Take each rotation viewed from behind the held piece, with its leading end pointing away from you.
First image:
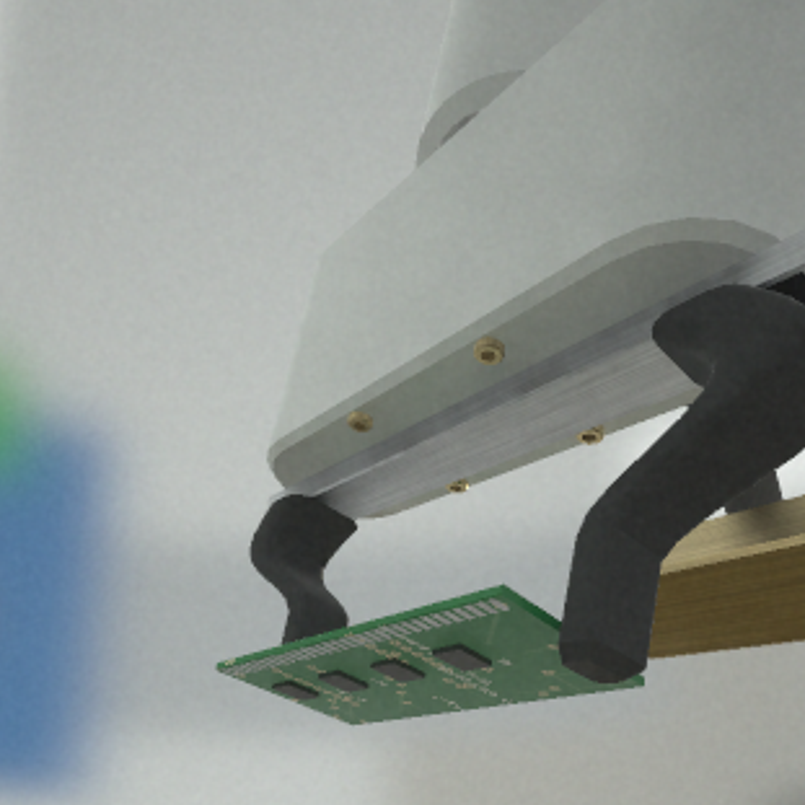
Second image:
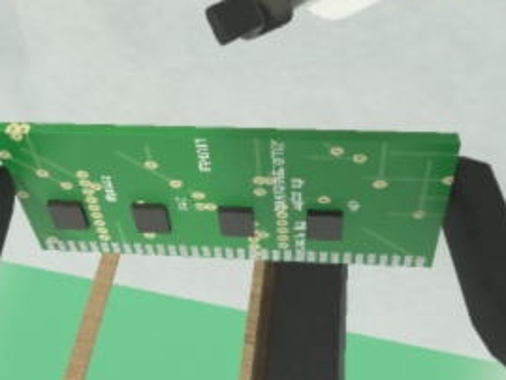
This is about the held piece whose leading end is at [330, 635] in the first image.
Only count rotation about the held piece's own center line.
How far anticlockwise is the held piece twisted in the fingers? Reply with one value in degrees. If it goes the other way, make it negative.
-5

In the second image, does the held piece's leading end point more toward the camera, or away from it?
Away

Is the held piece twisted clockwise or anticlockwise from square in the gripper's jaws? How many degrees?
Clockwise, 5 deg
